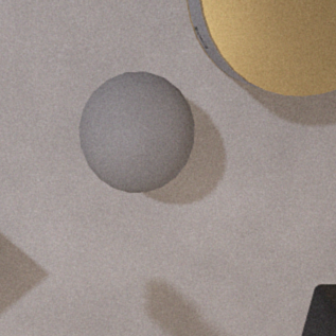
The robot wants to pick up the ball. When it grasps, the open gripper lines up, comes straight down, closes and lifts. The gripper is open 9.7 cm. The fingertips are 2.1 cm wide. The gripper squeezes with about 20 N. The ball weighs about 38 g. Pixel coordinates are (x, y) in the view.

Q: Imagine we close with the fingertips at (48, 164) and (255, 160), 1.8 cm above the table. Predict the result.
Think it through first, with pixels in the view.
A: Way in: clear.
The fingers overlap it by 3.1 cm from their tips.
Width at the pads: 4.9 cm
Once gripped, the pads press on it about 10° from head-on.
Weight: about 38 g
Center of mass: (136, 134), 1.5 cm horizontally from the middle of where it's gripped
The pads can hold that.
Answer: It's held firmly, and lifts cleanly.
